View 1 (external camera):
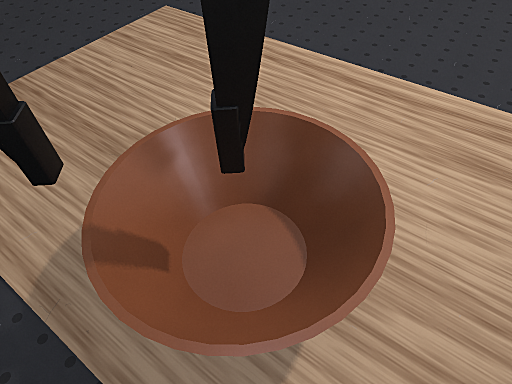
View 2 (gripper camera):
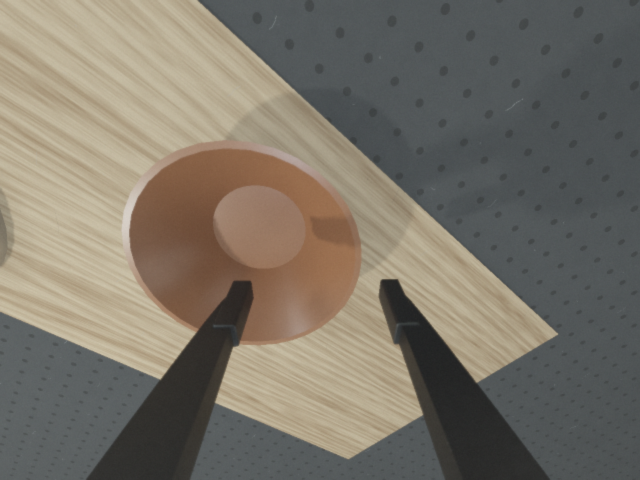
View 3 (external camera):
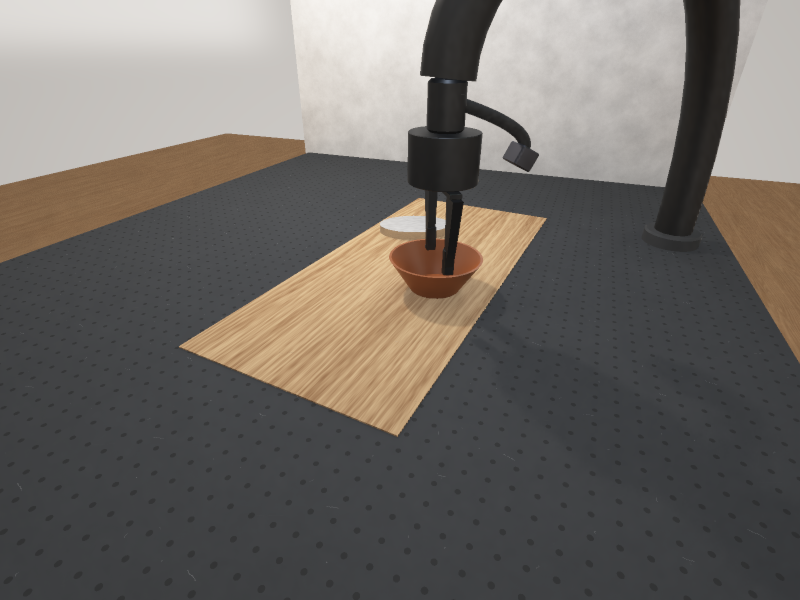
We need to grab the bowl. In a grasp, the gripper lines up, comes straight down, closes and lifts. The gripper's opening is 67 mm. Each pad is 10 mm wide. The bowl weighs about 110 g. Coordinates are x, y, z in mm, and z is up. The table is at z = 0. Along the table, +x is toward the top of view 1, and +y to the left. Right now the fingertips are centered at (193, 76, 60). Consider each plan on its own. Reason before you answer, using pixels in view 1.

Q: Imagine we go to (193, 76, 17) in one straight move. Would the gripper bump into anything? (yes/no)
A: Path of the gripper's tip: (140, 168) to (164, 228)
Height above the table: 60 mm to 17 mm
Nothing is in the way.
Answer: no

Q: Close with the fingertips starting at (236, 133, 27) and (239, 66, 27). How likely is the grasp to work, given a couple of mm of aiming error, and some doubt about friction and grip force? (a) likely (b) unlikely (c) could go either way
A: Open fingertips: (73, 158) and (191, 150)
Their height above the table: 27 mm
Way in: a finger hits the bowl at (203, 116).
Answer: b

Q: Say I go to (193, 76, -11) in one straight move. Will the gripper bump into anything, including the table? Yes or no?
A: Path of the gripper's tip: (140, 168) to (176, 257)
Height above the table: 60 mm to -11 mm
After 56 mm, a finger hits the bowl at (235, 229).
Answer: Yes

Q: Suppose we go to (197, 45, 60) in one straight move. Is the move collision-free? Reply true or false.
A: Path of the gripper's tip: (140, 168) to (216, 159)
Height above the table: 60 mm to 60 mm
Nothing is in the way.
Answer: true
